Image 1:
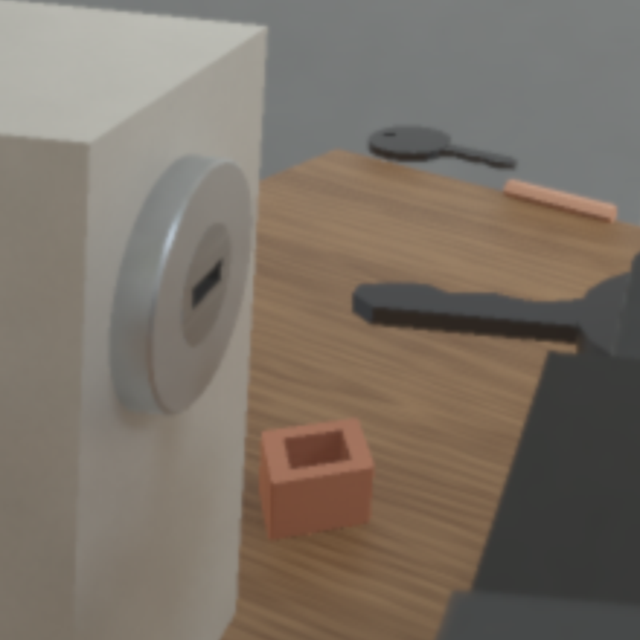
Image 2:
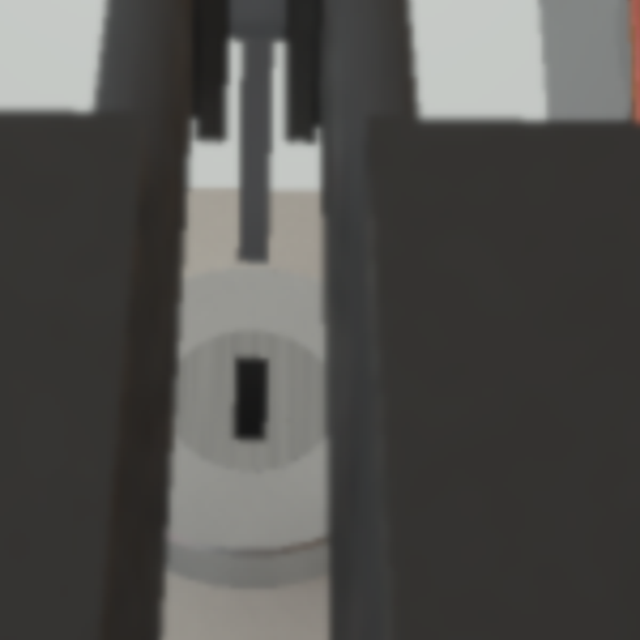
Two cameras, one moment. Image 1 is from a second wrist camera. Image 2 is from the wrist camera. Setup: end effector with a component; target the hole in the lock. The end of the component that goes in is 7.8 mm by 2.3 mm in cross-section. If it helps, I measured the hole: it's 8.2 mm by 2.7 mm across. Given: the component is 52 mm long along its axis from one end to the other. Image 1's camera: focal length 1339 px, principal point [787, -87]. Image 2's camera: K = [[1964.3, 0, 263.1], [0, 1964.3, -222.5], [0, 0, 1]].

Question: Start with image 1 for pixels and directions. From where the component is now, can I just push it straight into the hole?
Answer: Yes. It's lined up and straight, so slide it straight in.
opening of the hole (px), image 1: [206, 283]
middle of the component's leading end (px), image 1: [355, 297]
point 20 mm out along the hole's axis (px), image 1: [383, 300]
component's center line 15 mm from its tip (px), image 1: [486, 310]
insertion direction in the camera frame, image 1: [-0.99, -0.11, -0.04]
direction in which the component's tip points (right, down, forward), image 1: [-0.99, -0.11, -0.04]
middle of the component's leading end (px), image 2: [253, 251]
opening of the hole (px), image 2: [250, 398]
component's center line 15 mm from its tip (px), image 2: [256, 104]
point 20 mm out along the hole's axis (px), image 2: [254, 221]
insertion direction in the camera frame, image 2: [-0.02, 0.83, 0.55]
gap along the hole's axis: 16.7 mm
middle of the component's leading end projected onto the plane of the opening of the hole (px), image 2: [250, 398]
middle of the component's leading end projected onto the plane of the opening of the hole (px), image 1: [206, 283]
